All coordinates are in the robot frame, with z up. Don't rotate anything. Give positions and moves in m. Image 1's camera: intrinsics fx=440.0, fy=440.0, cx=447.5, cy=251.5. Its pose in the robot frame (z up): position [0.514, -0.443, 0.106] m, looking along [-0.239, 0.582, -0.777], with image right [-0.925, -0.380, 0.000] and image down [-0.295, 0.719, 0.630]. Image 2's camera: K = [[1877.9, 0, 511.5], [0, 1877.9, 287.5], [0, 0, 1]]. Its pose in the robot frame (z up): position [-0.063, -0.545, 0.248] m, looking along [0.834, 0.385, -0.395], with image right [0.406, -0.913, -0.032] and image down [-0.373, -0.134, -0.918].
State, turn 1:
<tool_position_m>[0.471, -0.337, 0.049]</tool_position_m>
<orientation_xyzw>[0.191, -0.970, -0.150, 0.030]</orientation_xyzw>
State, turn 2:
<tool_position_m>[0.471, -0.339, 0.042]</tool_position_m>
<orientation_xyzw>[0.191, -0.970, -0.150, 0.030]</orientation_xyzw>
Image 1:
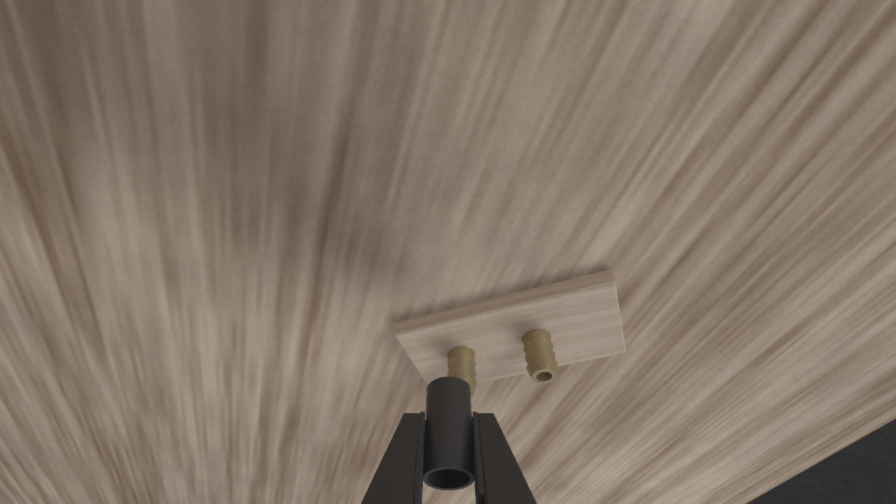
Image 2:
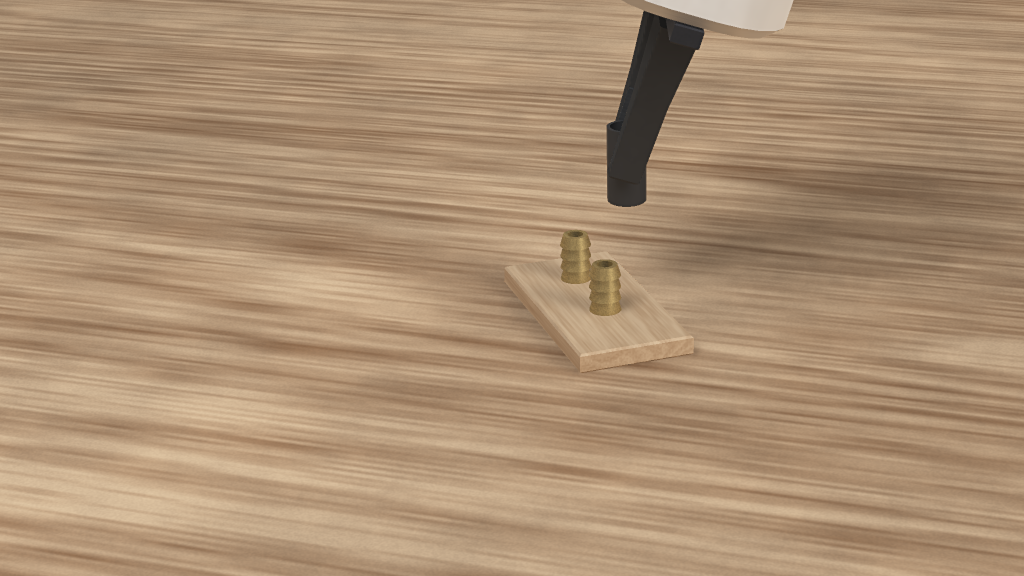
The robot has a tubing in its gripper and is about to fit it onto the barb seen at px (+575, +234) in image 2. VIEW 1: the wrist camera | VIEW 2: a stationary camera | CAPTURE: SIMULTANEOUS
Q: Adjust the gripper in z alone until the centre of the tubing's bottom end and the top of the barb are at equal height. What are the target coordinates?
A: [0.471, -0.339, 0.032]

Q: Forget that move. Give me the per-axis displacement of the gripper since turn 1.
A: [0.000, -0.002, -0.007]

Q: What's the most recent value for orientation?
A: [0.191, -0.970, -0.150, 0.030]

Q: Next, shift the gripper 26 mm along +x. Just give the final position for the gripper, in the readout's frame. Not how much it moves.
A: [0.497, -0.339, 0.042]
